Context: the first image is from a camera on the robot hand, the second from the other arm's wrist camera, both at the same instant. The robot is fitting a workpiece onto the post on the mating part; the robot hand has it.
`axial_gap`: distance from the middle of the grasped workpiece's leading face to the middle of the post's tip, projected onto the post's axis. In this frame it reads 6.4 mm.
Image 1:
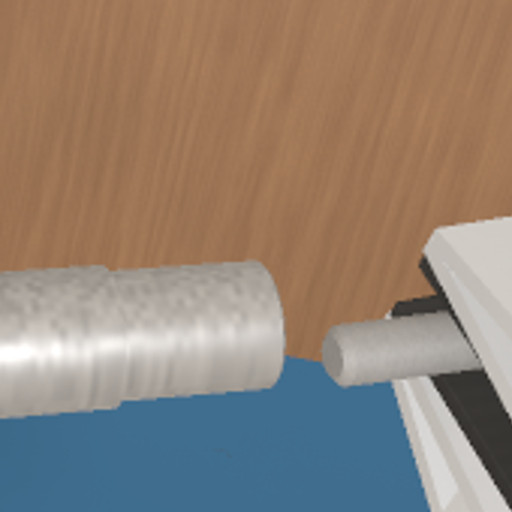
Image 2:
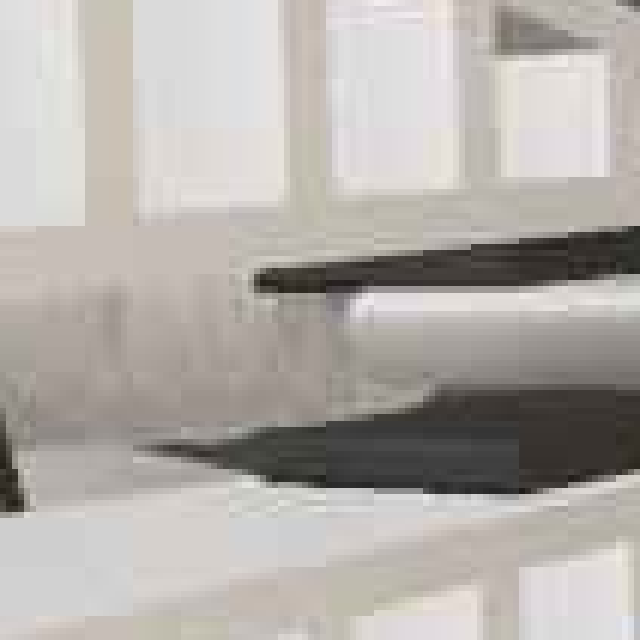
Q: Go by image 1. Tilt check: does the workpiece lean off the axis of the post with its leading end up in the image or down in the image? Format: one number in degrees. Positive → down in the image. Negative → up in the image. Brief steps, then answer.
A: Leading end at (262, 324)
20 mm back along its center line: (72, 339)
If it were straight, that would be at (78, 346)
The difference has a component of 8.6 px up in the image
At about 10.18 px/mm, that's 8.6 / 10.18 = 0.8 mm
Its back end leans asin(0.8 / 20) = 2° that way, so its leading end points down in the image
Answer: +2
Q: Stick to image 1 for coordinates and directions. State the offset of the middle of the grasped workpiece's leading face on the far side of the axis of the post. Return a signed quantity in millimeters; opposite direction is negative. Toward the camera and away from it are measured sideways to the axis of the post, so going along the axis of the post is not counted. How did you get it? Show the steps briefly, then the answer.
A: Image 1: leading end at (262, 324), post at (332, 356)
Image 2: leading end at (372, 300), post at (384, 324)
Let g be the gap along the axis, d the offset away from image 1's camera, and s the offset downward in image 1
s ≈ -4.2 mm
In image 1 it looks 6.3 mm out along the axis: 0.88 g + 0.47 d + 0.01 s = 6.3
In image 2 it looks 0.7 mm out along the axis: 0.62 g - 0.48 d + 0.61 s = 0.7
Solving: g = 6.4 mm, d = 1.5 mm
Answer: +1.5
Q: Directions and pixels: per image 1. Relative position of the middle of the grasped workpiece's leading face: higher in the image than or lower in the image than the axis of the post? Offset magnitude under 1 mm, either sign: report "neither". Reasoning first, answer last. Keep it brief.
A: Leading end at (262, 324), post at (332, 356)
Gap along the axis ≈ 6.4 mm
Pushed straight on, it lands at (318, 317)
Its miss has a component of 41.1 px up in the image
Scale that way ≈ 9.89 px/mm
Offset = 41.1 / 9.89 = 4.2 mm
Answer: Higher
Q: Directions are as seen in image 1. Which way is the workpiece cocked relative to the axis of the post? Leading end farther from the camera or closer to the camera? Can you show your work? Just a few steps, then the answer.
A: Leading end at (262, 324)
20 mm back along its center line: (72, 339)
If it were straight, that would be at (78, 346)
The difference has a component of 5.9 px farther from the camera
At about 3.23 px/mm, that's 5.9 / 3.23 = 1.8 mm
Its back end leans asin(1.8 / 20) = 5° that way, so its leading end points closer to the camera
Answer: Closer
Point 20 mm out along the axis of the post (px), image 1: (150, 380)
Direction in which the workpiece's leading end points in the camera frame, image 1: [0.98, -0.05, 0.17]
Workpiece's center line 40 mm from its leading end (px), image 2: (25, 336)
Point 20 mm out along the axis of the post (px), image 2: (160, 326)
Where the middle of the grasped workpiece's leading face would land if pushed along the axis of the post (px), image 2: (447, 299)
